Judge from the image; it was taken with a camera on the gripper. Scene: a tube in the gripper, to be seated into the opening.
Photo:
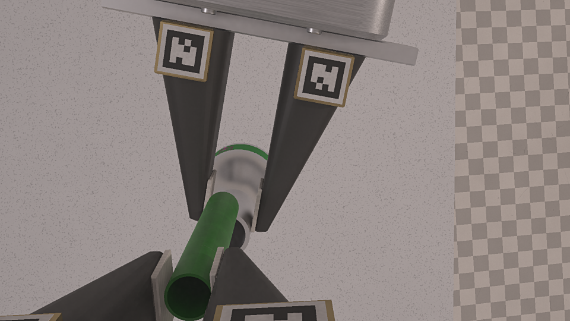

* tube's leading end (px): [222, 207]
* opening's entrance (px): [225, 235]
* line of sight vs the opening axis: 20 degrees
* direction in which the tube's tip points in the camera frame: [-0.01, -0.18, 0.98]
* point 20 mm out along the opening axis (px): [220, 255]
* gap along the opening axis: 1.5 mm
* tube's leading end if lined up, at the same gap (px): [225, 236]
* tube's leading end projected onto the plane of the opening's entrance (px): [223, 205]
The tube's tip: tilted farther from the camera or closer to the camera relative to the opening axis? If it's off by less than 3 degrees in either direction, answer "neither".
neither
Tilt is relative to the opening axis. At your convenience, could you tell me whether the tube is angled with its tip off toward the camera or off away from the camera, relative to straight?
Away
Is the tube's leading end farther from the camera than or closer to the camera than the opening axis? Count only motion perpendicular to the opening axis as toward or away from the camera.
closer
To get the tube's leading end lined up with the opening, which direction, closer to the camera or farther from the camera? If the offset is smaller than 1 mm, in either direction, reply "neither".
farther
